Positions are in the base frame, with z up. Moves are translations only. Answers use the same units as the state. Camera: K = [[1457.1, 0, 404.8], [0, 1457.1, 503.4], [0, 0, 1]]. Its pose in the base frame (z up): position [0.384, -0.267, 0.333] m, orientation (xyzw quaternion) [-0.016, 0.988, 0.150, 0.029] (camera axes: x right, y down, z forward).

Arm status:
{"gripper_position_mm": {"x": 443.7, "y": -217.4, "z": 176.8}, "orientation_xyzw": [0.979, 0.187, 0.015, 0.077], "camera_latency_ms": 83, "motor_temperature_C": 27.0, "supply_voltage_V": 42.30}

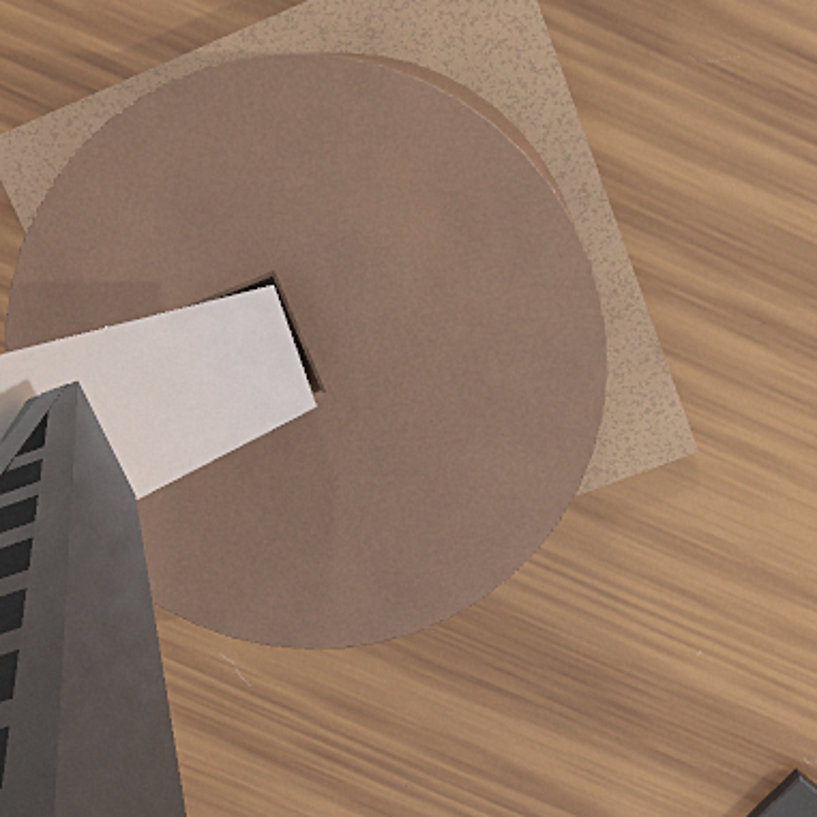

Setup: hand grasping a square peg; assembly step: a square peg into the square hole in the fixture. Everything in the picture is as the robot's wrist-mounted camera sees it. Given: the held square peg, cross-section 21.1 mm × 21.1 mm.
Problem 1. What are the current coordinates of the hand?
{"x": 443.7, "y": -217.4, "z": 176.8}
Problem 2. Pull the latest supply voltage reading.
42.30 V
